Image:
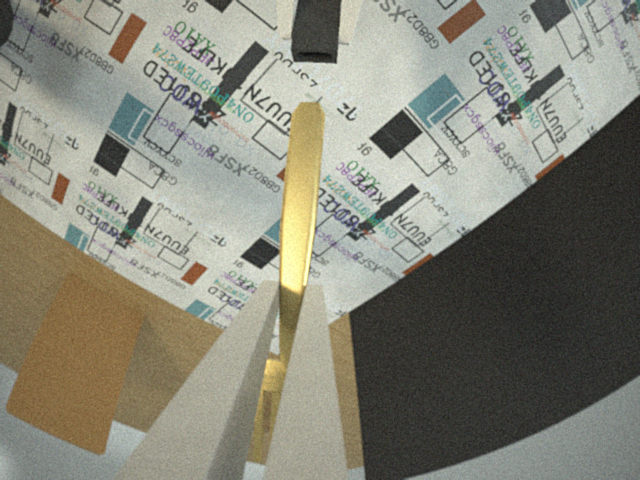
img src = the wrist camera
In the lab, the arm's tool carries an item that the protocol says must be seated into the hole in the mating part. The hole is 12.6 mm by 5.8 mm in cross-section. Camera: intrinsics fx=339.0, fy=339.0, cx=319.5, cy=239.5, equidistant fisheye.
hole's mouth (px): (314, 56)
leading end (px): (309, 103)
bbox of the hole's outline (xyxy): [296, 51, 332, 61]
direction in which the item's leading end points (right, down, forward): [0.08, -0.99, 0.07]

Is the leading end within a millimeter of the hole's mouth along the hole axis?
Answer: no
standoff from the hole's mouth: 20.0 mm
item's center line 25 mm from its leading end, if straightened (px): (302, 178)
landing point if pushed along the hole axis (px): (314, 52)

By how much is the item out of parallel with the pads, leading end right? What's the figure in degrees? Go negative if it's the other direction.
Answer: 0

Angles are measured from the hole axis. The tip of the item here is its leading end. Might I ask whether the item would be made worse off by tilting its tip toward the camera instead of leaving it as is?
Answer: No

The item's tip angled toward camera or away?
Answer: away

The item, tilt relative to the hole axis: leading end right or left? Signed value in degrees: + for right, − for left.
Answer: 0

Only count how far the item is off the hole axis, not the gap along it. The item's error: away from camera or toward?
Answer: Toward the camera.

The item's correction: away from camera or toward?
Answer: Away from the camera.

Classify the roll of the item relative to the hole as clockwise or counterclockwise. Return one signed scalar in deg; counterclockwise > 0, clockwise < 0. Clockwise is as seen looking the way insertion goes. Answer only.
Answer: 7

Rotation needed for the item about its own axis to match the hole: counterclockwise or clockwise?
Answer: clockwise

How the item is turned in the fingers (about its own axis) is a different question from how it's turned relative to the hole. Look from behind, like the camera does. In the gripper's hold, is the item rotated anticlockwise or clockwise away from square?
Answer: It's rotated anticlockwise by 7 degrees.

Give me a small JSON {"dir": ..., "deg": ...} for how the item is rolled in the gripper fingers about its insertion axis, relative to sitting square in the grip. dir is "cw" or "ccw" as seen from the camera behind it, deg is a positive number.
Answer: {"dir": "ccw", "deg": 7}
